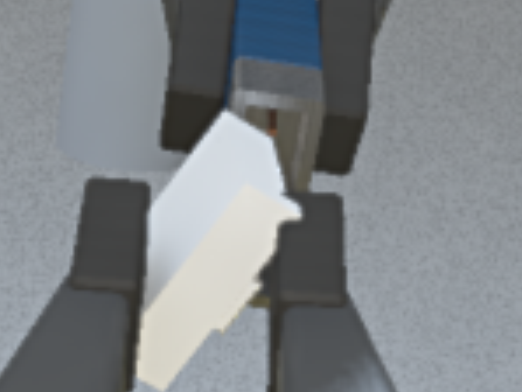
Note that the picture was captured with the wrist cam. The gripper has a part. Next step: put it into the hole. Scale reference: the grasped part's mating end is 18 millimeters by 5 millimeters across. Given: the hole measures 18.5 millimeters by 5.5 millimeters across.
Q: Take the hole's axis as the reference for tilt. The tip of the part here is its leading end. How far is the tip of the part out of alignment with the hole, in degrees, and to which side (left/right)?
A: 6.1 degrees, left

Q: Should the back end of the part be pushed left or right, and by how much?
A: Left, 6.1°

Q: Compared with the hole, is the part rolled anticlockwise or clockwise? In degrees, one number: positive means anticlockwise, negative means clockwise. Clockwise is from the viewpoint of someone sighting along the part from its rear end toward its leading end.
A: -26.7

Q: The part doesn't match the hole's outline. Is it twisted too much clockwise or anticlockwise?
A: clockwise

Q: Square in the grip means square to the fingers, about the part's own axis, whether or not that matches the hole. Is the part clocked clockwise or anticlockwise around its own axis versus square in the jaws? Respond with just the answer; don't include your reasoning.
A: Clockwise

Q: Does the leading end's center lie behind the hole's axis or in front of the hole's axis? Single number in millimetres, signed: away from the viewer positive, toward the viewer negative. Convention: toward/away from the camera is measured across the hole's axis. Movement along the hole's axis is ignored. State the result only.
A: -1.0
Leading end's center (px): (188, 200)
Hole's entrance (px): (260, 203)
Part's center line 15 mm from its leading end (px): (202, 283)
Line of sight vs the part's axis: 27.2°
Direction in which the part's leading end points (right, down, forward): [-0.06, -0.44, 0.90]
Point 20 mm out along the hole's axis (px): (261, 311)
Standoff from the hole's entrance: 2.1 mm
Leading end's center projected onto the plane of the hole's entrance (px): (189, 190)
